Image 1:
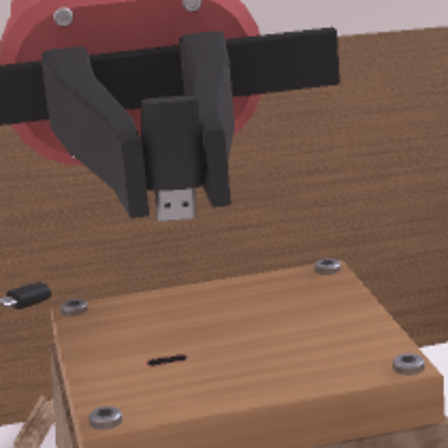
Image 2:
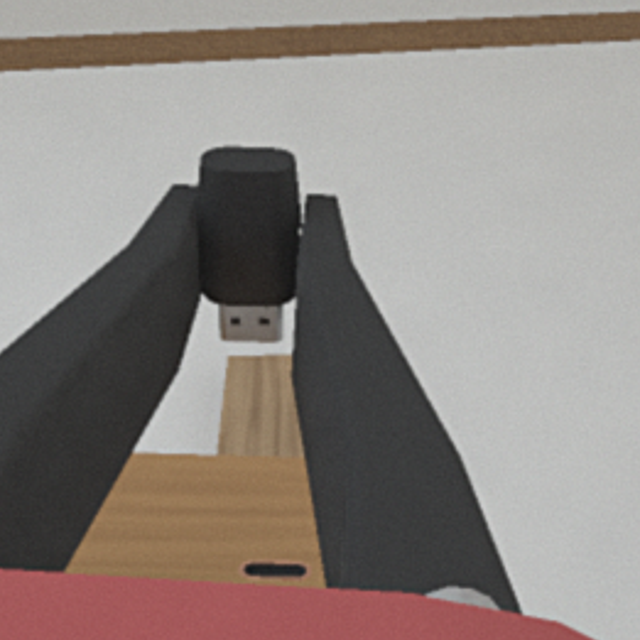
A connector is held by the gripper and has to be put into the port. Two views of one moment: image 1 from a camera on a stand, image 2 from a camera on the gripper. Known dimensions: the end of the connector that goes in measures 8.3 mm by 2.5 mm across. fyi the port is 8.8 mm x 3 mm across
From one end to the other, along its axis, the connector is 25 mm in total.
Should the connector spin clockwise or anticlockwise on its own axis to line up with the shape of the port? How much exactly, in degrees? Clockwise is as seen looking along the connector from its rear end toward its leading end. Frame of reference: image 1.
Anticlockwise, 3°

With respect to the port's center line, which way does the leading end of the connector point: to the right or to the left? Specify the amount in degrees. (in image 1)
Left, 2°

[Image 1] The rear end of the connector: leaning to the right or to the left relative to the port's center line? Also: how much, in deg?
Right, 2°

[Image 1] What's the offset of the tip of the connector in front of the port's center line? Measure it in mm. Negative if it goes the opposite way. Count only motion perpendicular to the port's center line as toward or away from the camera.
3.6

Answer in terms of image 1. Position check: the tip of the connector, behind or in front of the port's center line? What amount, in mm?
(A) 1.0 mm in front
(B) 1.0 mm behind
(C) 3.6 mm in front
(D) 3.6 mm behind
C

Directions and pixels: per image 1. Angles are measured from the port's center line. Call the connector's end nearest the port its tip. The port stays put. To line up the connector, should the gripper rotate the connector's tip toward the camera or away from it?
Rotate the tip 5° away from the camera.

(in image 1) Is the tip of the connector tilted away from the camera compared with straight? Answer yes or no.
no

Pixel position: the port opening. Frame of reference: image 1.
[166, 360]

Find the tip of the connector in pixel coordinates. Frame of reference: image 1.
[176, 219]

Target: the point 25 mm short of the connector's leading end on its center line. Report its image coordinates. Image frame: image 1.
[169, 100]

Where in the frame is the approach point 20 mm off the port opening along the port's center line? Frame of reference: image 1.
[157, 275]

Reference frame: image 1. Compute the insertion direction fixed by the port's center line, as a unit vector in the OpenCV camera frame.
[0.08, 0.94, 0.32]

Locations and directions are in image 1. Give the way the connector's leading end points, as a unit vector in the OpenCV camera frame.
[0.05, 0.97, 0.22]

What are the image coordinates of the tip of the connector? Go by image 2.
[251, 338]

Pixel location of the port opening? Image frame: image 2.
[275, 570]

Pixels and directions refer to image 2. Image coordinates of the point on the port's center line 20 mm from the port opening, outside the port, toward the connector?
[282, 445]

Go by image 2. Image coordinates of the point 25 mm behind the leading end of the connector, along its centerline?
[247, 159]

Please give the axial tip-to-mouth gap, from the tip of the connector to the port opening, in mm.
33.4 mm

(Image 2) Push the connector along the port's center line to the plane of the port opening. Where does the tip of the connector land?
[241, 550]

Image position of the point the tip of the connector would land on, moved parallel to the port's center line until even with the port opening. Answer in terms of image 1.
[191, 364]

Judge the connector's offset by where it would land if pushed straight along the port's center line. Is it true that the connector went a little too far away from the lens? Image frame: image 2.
Yes

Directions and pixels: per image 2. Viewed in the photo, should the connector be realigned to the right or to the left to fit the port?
Right

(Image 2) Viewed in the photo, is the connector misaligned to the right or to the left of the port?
Left
